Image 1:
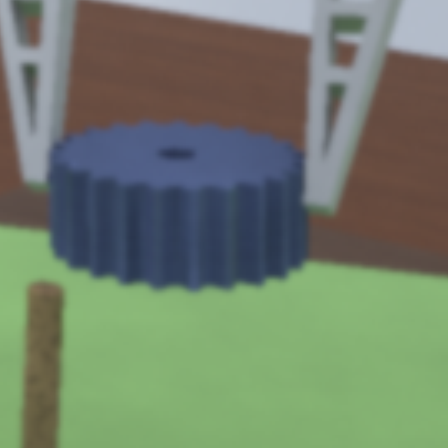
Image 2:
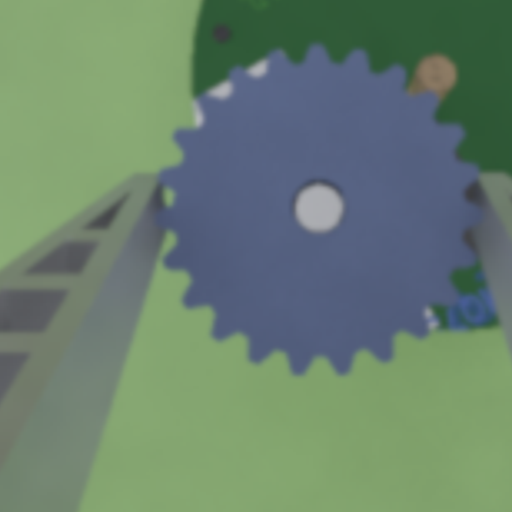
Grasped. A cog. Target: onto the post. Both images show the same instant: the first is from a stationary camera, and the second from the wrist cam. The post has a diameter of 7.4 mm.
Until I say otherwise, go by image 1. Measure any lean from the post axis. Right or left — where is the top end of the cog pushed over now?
It is pushed over to the left.
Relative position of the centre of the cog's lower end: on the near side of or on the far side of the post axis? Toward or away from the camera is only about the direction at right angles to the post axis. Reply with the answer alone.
Far side
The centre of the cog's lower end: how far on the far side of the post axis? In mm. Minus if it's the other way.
21.0
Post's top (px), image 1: (46, 285)
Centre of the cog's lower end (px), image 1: (177, 250)
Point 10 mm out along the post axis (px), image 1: (47, 237)
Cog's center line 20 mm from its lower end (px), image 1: (177, 156)
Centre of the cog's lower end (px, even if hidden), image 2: (319, 208)
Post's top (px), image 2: (436, 73)
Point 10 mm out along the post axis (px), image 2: (441, 64)
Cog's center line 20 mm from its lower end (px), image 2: (319, 206)
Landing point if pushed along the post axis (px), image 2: (319, 208)
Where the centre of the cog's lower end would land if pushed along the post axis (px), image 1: (176, 264)
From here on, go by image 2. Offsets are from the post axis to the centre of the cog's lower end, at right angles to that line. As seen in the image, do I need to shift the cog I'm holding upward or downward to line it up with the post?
upward
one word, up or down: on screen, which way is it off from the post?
down
